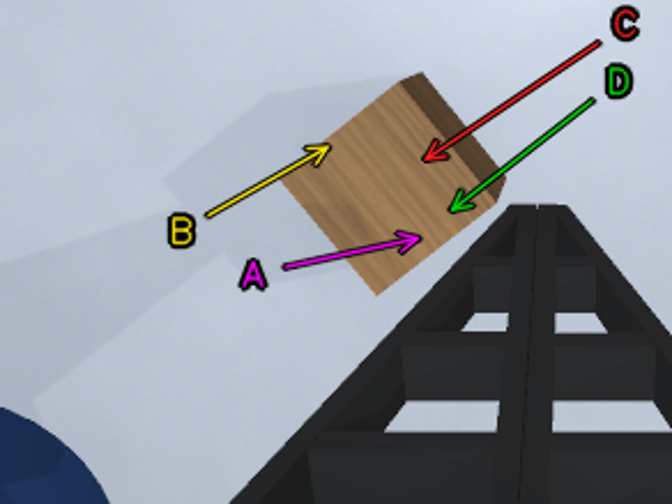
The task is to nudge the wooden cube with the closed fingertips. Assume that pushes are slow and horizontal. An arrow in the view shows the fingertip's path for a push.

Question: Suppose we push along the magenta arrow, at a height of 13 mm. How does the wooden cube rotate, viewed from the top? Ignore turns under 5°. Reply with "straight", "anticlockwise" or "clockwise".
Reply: anticlockwise
